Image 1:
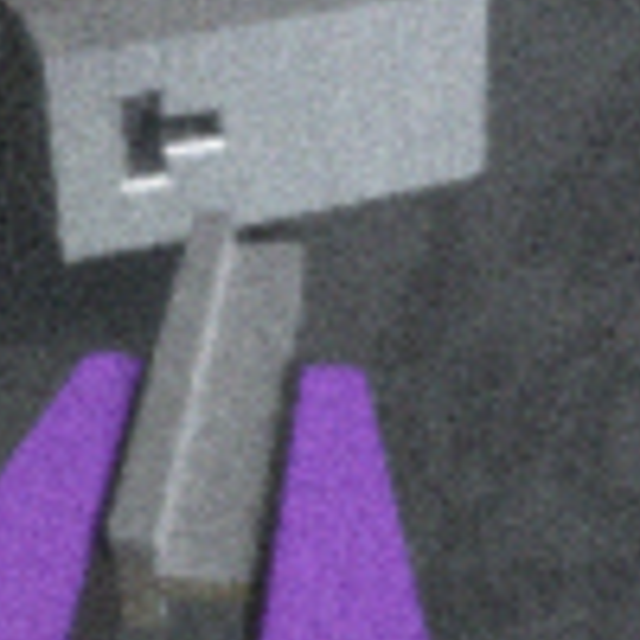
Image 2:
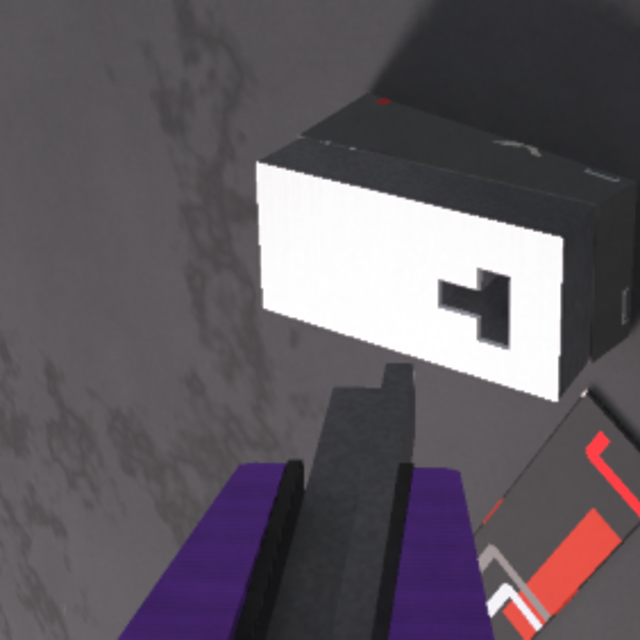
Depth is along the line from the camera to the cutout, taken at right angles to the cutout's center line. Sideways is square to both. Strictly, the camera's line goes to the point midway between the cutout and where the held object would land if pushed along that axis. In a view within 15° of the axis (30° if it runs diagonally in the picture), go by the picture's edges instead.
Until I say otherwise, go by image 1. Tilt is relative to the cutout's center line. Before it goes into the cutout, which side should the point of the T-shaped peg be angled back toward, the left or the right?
It should be angled back toward the left.
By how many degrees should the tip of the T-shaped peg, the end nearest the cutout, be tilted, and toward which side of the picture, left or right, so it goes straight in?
24° to the left
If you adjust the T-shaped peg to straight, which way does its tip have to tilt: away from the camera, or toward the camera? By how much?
Toward the camera, 12 degrees
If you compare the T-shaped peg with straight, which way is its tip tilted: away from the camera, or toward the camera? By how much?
Away from the camera, 12 degrees
